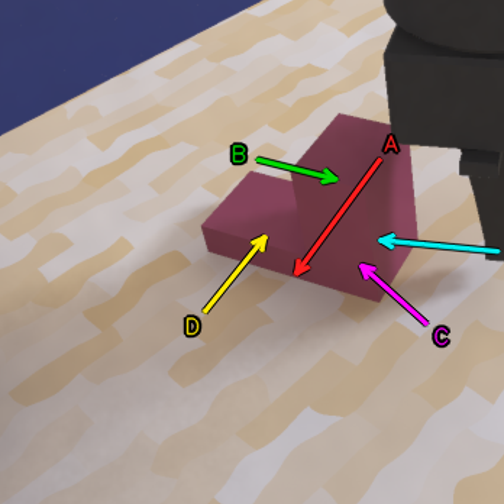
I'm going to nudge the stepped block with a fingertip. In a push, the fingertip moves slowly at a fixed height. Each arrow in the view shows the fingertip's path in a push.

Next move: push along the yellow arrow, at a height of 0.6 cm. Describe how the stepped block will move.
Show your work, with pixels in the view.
The push goes from [205, 311] to [264, 237].
In the view, it goes mostly up.
The center of mass is at [334, 212]. Projected to the push's height, it's at [339, 243].
The push's line passes left of the center of mass.
Pushing up, left of the center of mass, turns it clockwise.
Answer: It slides, and turns clockwise by about 20° (seen from above).
